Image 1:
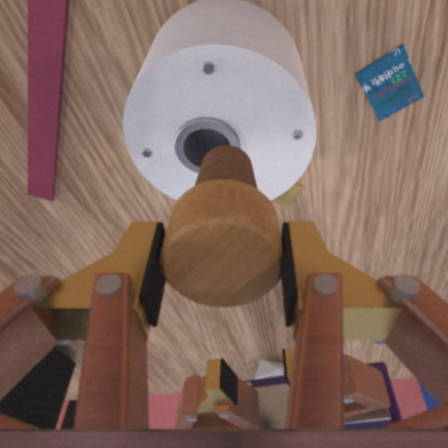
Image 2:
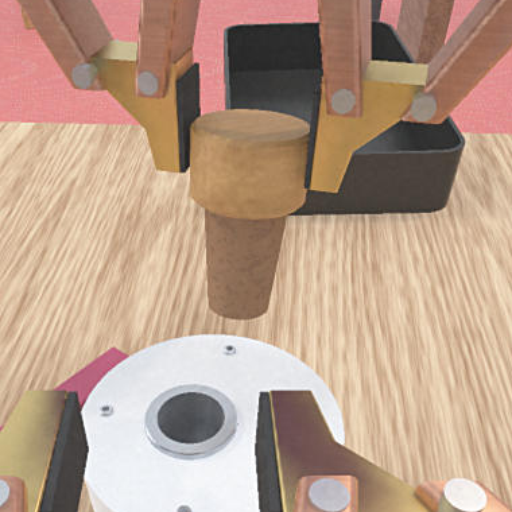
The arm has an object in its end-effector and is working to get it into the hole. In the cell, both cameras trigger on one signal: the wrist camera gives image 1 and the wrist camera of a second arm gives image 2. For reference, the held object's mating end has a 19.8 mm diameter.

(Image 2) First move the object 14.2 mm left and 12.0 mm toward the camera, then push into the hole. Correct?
Not yet. Tilt the object's back end 4° left and 8° toward the camera, pivoting on its leading end. Then make that move, and push it straight in.
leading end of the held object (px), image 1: (227, 168)
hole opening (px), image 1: (207, 149)
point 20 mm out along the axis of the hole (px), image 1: (203, 180)
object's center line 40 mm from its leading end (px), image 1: (223, 252)
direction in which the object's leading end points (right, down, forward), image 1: [-0.02, -0.61, 0.79]
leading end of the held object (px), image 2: (238, 303)
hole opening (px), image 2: (190, 417)
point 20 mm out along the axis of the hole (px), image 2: (187, 369)
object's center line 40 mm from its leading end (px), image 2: (250, 151)
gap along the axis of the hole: 32.6 mm
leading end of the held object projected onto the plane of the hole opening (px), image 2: (236, 386)
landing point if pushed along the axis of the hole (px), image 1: (230, 115)

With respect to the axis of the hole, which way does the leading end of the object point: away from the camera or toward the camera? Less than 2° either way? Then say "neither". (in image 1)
away

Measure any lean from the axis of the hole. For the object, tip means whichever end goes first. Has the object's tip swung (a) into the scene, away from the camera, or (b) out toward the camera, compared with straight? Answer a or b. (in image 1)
a
